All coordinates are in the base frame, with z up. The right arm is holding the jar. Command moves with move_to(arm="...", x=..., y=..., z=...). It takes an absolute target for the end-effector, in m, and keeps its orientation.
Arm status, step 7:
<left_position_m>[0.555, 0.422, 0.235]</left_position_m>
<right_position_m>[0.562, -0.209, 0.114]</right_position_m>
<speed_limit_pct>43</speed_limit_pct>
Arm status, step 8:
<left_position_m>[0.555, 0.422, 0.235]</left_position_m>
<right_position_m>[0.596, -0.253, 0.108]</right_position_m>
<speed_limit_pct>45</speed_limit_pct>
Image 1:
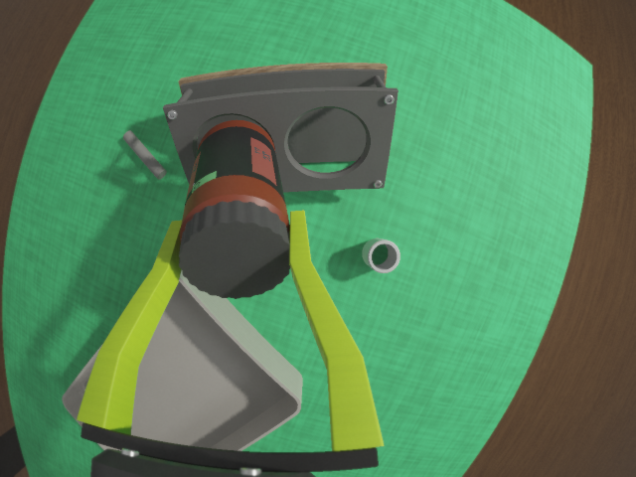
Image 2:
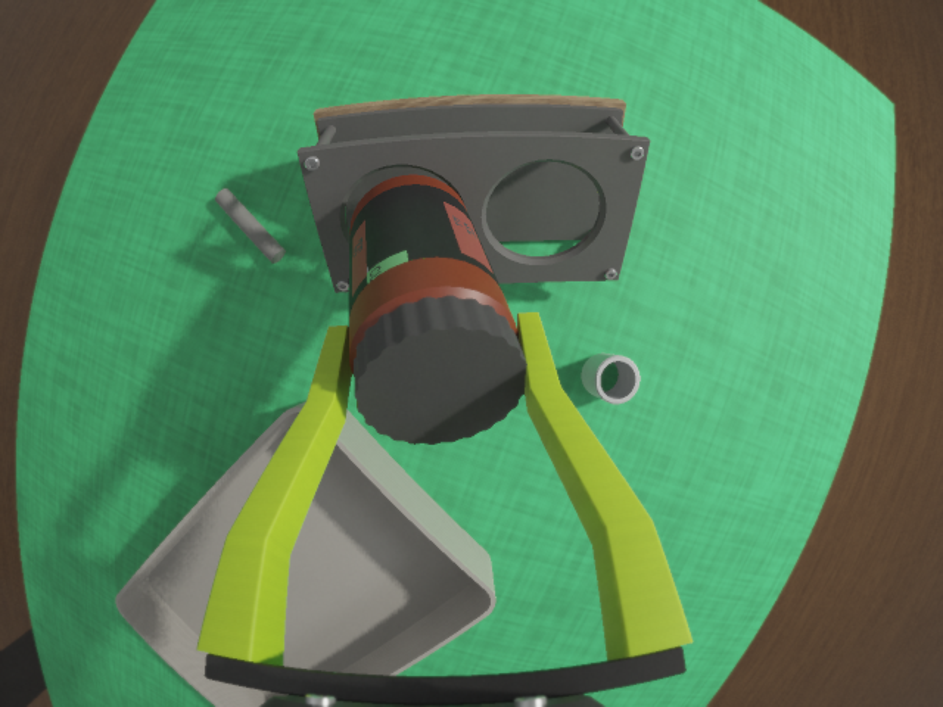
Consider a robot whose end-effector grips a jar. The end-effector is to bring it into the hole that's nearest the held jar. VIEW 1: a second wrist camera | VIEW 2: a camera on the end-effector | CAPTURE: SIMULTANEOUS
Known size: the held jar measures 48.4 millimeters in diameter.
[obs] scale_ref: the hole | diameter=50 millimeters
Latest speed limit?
45%

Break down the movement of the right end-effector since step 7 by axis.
[0.034, -0.044, -0.006]
